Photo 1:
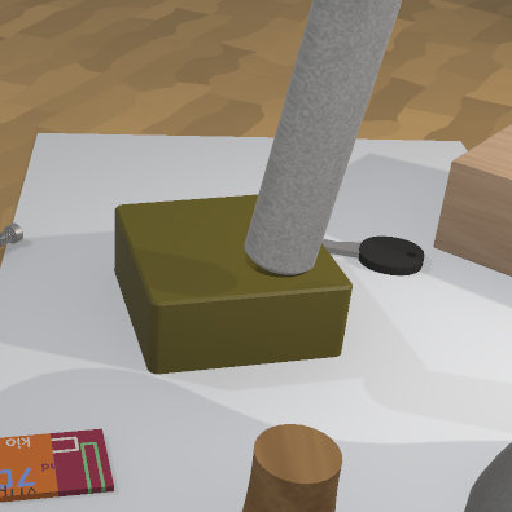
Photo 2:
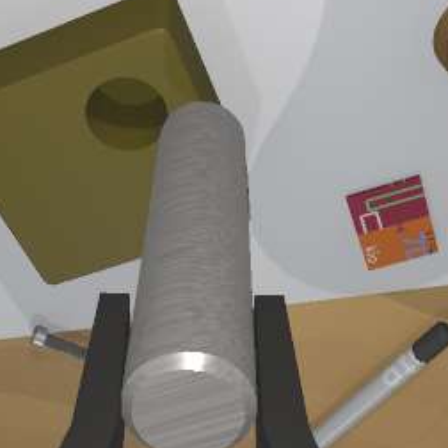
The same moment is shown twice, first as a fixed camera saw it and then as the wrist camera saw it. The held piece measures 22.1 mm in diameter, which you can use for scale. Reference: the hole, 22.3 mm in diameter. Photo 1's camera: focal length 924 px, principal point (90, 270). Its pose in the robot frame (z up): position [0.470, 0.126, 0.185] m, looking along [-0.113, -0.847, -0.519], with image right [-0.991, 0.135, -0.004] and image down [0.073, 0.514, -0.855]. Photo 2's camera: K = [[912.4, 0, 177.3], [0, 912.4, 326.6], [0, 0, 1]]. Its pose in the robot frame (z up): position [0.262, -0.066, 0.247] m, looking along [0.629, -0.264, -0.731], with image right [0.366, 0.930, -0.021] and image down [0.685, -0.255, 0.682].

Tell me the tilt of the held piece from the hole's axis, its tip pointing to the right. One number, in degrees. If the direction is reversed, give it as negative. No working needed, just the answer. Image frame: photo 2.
2
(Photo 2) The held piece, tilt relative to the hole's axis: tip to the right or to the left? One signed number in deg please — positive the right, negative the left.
2
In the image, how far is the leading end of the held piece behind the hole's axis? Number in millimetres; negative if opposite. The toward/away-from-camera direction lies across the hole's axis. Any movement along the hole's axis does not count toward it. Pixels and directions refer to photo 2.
-1.4
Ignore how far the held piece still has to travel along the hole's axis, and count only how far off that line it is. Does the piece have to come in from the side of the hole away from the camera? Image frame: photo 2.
No
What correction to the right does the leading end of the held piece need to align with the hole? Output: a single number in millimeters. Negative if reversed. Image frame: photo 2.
-20.5
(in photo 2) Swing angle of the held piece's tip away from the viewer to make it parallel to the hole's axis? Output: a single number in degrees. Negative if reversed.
-9
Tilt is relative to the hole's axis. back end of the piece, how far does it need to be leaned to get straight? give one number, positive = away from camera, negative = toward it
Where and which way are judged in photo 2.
+9°
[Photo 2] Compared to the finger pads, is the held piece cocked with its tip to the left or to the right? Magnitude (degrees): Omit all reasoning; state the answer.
1° right
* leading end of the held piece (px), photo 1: (277, 258)
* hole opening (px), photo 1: (278, 260)
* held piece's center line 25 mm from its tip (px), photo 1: (299, 187)
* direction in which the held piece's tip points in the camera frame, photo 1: [-0.15, 0.84, 0.53]
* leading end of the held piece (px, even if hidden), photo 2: (202, 139)
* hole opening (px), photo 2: (126, 115)
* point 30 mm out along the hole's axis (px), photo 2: (119, 177)
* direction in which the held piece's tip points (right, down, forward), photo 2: [0.04, -0.56, 0.83]
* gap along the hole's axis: 12.3 mm
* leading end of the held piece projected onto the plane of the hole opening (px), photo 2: (202, 115)
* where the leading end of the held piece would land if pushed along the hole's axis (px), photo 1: (274, 292)
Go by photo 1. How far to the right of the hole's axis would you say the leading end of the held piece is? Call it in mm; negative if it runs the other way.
-0.2
